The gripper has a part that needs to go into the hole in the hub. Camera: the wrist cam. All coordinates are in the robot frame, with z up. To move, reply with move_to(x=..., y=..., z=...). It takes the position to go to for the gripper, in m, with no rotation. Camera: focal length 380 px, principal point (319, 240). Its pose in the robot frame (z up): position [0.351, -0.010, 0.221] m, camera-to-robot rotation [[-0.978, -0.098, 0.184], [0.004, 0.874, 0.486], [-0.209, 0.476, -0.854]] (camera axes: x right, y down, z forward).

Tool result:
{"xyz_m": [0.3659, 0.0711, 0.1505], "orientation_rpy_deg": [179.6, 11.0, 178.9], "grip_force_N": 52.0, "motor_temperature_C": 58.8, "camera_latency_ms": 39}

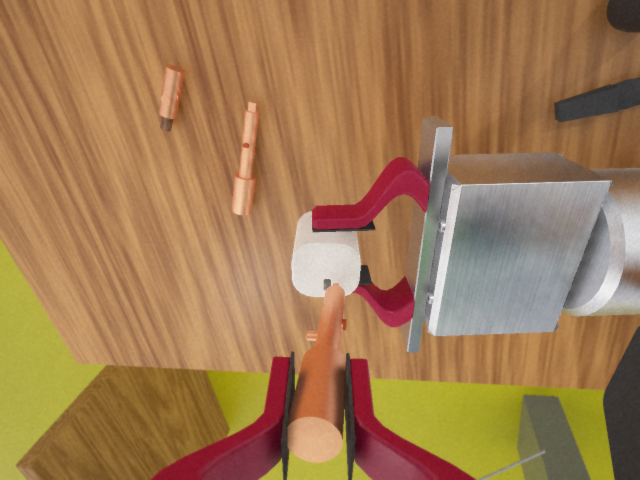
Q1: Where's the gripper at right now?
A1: [0.3659, 0.0711, 0.1505]
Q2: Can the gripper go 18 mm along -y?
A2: move_to(x=0.3659, y=0.0531, z=0.1505)
